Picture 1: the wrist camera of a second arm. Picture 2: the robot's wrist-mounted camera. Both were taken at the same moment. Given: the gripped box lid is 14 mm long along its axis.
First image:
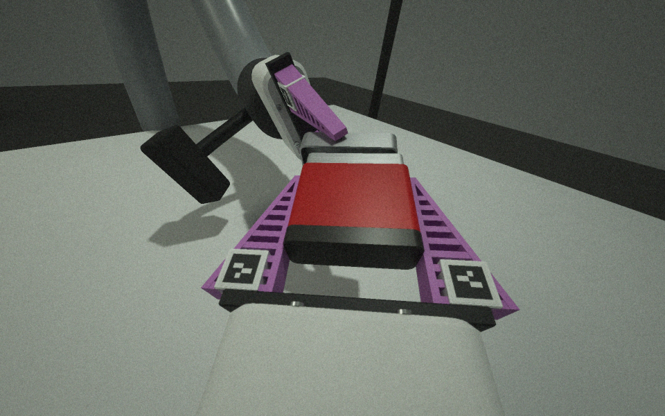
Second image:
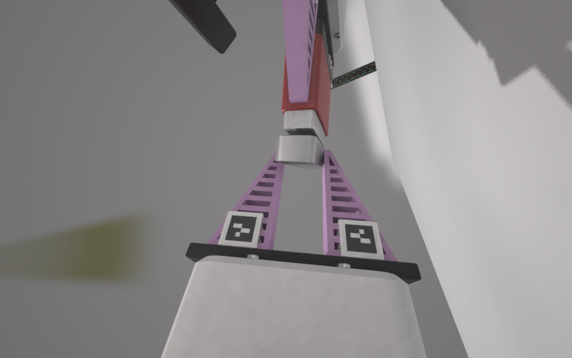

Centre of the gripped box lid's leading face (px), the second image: (306,145)
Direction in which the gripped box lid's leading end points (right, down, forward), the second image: [0.08, -1.00, -0.01]
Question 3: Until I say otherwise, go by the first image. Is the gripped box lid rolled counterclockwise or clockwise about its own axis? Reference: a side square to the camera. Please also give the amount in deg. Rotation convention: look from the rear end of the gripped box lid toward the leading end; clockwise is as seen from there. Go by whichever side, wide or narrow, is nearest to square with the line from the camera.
Clockwise, 6.2°
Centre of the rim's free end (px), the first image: (354,165)
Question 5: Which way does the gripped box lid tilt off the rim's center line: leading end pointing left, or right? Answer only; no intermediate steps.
Left
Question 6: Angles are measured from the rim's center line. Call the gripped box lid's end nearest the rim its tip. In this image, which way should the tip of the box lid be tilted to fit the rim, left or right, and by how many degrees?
Right, 2.4 degrees
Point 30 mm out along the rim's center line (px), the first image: (355,136)
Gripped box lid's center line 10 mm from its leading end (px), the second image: (305,160)
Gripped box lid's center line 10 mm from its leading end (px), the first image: (348,150)
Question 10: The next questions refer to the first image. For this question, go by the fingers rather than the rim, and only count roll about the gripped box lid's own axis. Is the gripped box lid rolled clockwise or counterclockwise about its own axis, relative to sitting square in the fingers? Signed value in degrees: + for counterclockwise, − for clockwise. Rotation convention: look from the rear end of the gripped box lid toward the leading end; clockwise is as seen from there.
12.9
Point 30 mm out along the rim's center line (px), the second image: (304,184)
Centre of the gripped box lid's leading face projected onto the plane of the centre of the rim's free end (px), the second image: (306,139)
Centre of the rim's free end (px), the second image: (307,140)
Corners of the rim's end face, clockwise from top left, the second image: (281,128), (313,127), (325,148), (303,148)
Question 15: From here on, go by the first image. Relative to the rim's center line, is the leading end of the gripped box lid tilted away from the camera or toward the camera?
Away
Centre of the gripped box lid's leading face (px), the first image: (347,161)
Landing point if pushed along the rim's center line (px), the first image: (346,165)
